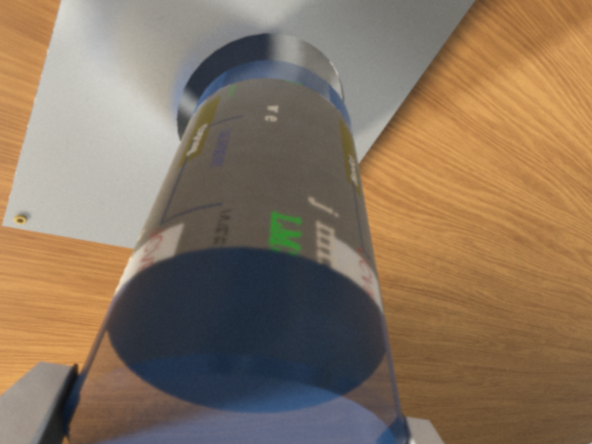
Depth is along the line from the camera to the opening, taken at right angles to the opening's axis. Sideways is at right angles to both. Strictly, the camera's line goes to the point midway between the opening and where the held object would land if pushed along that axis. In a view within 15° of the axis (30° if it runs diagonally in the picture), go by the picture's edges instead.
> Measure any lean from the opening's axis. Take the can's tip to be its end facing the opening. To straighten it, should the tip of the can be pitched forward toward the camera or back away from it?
The tip should be pitched forward toward the camera.
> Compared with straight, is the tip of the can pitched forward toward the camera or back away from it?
The tip is pitched back away from the camera.
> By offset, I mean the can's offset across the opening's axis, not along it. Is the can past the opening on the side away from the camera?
Yes
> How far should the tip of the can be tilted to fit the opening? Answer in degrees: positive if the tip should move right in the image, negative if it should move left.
-16°
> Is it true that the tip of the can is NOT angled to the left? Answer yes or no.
yes
